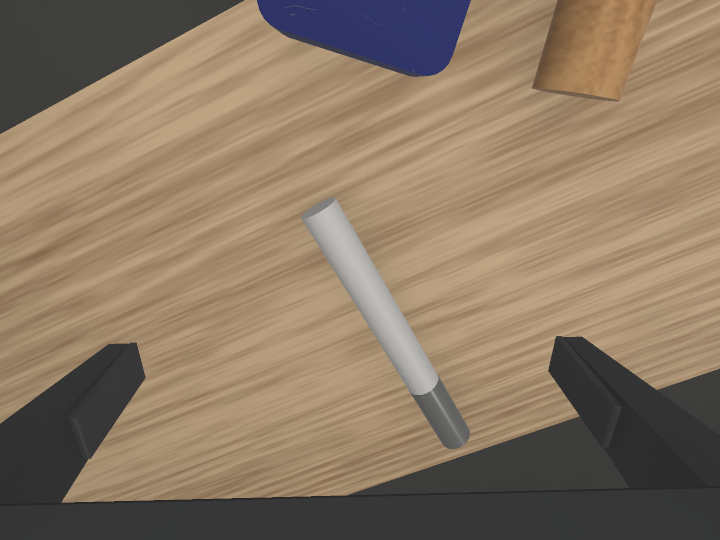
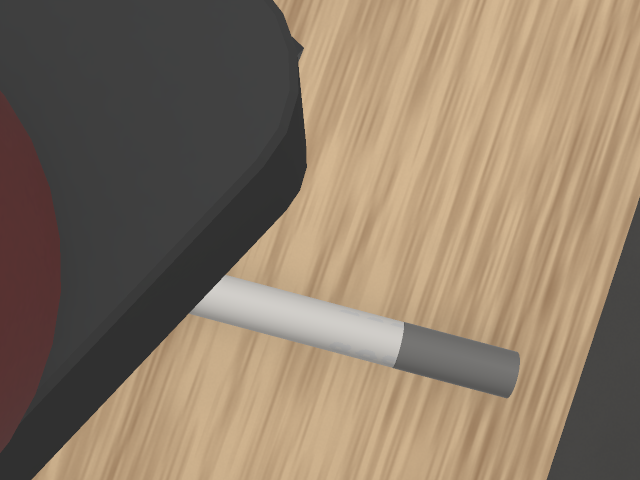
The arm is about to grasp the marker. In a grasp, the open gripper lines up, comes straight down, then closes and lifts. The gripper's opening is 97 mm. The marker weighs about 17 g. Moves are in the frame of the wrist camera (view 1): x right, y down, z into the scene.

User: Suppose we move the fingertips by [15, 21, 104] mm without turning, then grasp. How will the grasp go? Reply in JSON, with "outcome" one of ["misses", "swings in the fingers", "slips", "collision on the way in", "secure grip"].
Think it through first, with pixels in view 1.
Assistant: Open fingertips: [285, 357] and [485, 353]
Their height above the table: 4 mm
Way in: clear.
The fingers overlap it by 12 mm from their tips.
Width at the pads: 21 mm
Once gripped, the pads press on it head-on.
Weight: about 17 g
Center of mass: [396, 337], 15 mm horizontally from the middle of where it's gripped
The pads can hold that.
Answer: {"outcome": "secure grip"}
